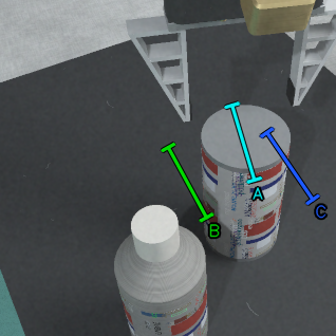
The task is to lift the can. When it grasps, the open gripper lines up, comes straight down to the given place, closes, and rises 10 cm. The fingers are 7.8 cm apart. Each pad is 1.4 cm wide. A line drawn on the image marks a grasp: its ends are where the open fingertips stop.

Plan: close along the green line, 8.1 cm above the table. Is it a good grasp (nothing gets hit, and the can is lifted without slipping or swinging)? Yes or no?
No
